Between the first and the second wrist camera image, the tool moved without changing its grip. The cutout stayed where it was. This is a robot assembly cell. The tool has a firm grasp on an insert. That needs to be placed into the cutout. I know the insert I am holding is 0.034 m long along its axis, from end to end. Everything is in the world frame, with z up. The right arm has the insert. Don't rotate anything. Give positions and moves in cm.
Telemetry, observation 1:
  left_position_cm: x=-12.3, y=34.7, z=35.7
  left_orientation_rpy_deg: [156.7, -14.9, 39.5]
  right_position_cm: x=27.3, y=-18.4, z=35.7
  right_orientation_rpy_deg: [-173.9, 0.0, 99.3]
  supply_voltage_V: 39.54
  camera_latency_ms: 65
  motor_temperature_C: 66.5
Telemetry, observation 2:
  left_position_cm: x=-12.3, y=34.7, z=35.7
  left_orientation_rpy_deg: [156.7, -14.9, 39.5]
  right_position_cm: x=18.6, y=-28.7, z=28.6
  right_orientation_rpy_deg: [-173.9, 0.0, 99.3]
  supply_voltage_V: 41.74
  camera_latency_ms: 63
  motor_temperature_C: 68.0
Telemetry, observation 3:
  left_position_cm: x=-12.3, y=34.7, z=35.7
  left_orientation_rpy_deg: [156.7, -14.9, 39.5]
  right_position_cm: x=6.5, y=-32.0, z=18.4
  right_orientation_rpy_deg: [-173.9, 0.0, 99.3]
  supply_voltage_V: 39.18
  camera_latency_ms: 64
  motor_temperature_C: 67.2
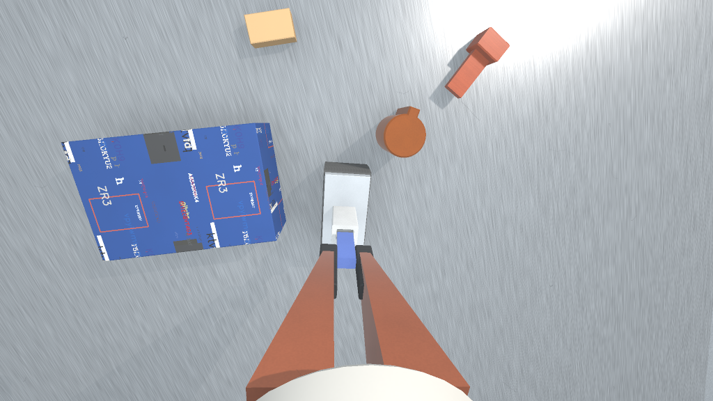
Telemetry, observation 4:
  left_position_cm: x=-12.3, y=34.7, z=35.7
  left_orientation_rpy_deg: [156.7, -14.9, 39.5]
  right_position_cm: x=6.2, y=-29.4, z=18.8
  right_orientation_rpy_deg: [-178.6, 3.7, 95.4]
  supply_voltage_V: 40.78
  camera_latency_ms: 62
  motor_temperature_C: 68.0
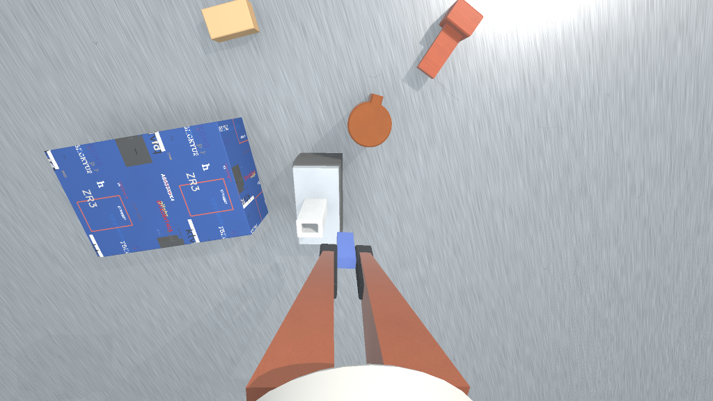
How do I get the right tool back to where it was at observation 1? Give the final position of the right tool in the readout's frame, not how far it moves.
x=27.3, y=-18.4, z=35.7
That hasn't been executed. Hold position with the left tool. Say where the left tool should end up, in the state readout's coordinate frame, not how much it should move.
x=-12.3, y=34.7, z=35.7
